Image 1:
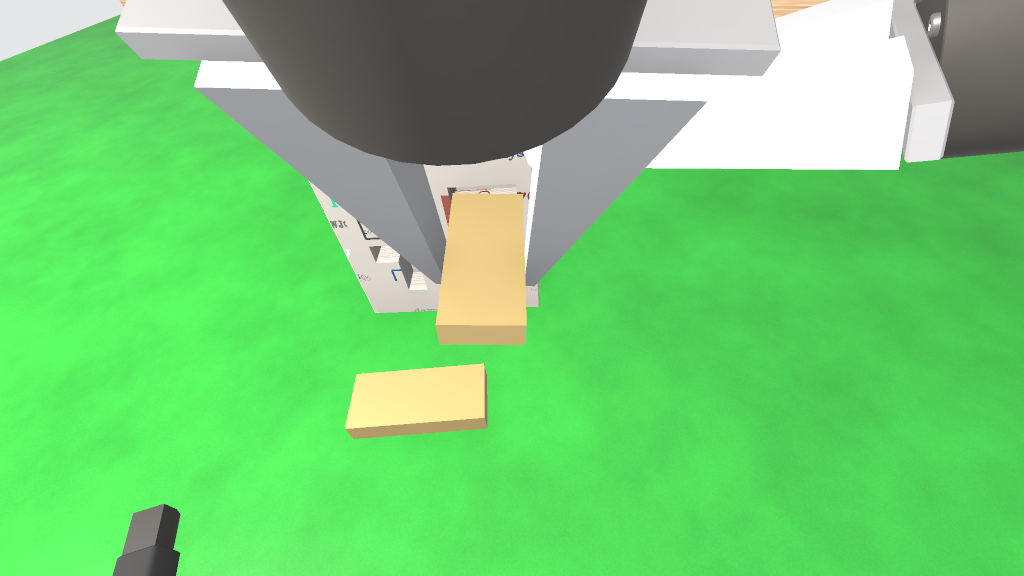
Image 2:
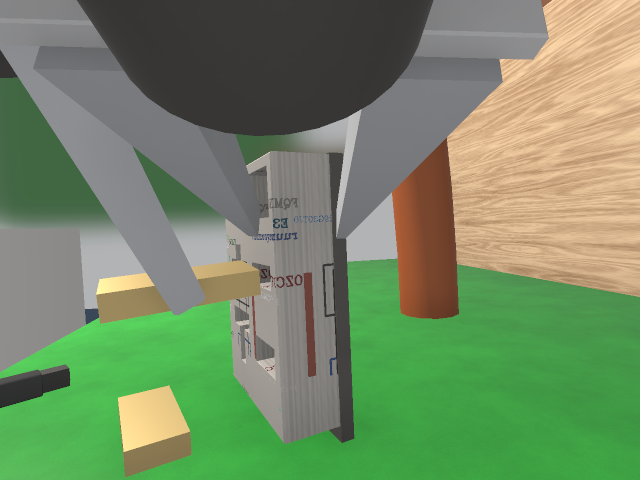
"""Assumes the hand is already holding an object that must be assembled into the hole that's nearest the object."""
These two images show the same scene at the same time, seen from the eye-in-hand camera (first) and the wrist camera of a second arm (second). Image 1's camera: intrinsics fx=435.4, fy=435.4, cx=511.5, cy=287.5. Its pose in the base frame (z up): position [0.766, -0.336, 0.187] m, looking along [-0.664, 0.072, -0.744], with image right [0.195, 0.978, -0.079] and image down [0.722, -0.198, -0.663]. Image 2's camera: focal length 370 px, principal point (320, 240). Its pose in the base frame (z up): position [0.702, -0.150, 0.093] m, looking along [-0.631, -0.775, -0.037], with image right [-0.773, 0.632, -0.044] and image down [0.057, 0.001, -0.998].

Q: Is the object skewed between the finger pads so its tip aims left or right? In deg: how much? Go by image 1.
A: 1 degree left
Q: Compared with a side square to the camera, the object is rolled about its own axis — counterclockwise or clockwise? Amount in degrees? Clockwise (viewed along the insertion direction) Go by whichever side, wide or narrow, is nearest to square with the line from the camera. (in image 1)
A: 3 degrees counterclockwise
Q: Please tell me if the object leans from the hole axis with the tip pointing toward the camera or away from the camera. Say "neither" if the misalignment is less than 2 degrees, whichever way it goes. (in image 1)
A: Toward
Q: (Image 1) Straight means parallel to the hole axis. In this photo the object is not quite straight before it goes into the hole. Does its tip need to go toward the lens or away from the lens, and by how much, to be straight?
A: Away from the lens, 3°
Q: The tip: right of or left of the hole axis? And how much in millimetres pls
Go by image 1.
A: 2.6 mm right
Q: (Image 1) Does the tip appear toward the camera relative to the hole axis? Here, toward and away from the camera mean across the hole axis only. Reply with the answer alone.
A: Yes
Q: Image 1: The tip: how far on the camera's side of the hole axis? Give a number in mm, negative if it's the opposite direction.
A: 1.2
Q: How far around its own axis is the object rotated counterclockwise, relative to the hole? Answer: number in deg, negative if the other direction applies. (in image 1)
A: -6
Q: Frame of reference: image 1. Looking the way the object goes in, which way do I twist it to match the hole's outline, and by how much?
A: Counterclockwise, 6°
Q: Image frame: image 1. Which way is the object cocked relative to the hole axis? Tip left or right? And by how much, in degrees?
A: 1 degree left
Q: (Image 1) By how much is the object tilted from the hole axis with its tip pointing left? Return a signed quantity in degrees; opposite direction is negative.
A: 1
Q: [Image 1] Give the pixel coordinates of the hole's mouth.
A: (483, 197)
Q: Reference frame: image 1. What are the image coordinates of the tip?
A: (488, 204)
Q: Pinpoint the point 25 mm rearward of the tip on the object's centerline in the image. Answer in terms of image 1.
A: (486, 244)
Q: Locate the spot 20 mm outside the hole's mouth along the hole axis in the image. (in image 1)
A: (480, 225)
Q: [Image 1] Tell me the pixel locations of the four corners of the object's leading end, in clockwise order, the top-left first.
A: (452, 193), (523, 194), (521, 215), (454, 214)
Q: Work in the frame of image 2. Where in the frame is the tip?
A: (250, 276)
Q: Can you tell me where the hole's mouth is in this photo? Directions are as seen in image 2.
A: (260, 275)
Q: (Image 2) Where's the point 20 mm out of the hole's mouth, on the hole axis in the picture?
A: (223, 279)
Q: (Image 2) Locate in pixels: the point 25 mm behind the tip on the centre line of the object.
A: (201, 283)
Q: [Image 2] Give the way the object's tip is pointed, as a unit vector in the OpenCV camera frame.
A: [0.88, -0.11, 0.46]
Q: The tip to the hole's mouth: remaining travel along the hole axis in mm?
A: 6.6 mm
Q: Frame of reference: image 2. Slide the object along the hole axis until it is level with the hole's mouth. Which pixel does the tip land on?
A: (262, 275)
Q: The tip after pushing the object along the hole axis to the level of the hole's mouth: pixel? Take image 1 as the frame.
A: (488, 195)
